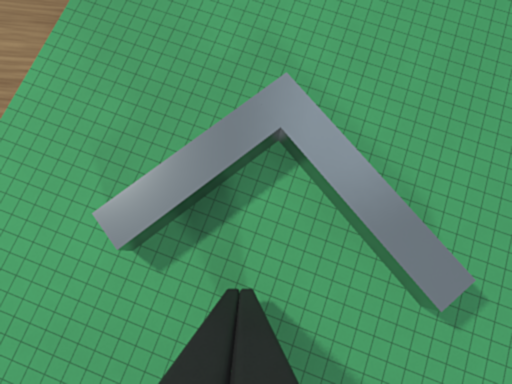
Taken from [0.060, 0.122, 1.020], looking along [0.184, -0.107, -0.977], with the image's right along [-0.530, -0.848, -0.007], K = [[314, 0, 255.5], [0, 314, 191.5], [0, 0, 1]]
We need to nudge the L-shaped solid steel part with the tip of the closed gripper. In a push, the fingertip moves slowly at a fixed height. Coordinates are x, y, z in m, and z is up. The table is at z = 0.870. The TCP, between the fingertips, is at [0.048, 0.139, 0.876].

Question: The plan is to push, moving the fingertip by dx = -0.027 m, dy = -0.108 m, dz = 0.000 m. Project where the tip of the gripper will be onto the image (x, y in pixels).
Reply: [473, 227]

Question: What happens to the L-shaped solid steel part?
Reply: It slides, and turns counterclockwise by about 25° (seen from above).
